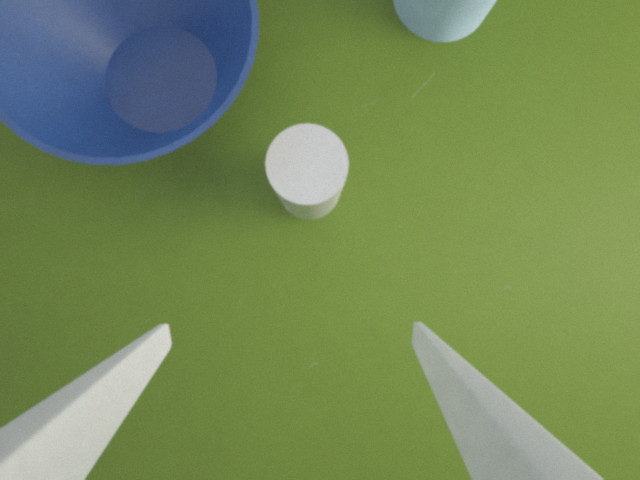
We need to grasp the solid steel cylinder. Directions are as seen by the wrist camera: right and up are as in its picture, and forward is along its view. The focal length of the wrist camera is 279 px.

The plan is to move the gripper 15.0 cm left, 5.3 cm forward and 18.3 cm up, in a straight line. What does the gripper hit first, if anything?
The solid steel cylinder
